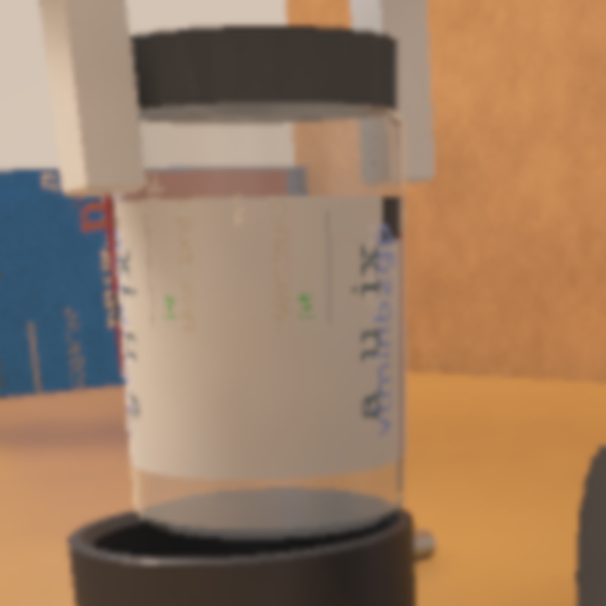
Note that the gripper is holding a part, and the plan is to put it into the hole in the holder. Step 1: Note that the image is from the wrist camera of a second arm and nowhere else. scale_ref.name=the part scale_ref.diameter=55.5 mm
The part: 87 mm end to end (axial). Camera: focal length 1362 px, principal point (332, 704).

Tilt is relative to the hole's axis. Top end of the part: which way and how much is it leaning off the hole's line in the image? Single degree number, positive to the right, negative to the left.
2°
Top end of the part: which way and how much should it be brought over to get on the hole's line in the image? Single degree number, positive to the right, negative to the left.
-2°
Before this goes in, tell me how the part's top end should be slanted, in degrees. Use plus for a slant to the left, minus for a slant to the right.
+2°
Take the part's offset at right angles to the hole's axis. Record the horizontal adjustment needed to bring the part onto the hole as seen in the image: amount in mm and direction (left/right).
6 mm left
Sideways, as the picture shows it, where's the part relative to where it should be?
Too far right
